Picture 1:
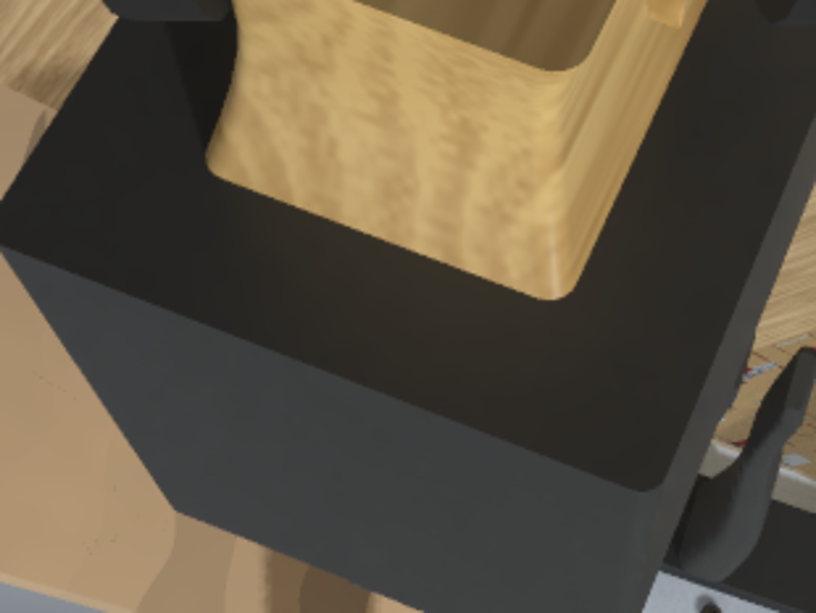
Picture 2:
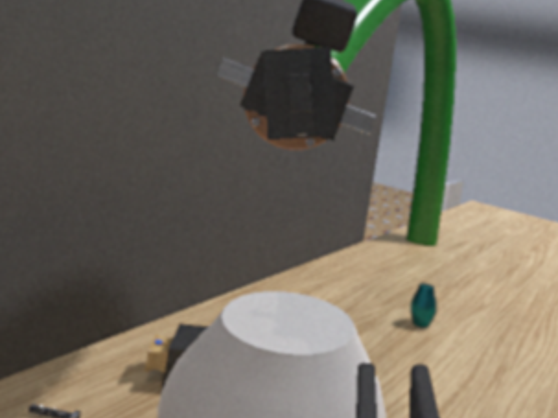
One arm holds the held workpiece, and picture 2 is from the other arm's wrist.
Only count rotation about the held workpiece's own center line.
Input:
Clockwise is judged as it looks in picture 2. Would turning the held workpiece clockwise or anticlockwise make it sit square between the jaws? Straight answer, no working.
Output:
Clockwise

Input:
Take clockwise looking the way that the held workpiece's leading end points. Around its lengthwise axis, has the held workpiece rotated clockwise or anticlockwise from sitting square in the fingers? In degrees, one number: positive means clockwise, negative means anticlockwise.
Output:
+24.0

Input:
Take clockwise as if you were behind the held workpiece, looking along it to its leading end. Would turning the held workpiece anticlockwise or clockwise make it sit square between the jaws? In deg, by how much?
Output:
Anticlockwise, 24.0°
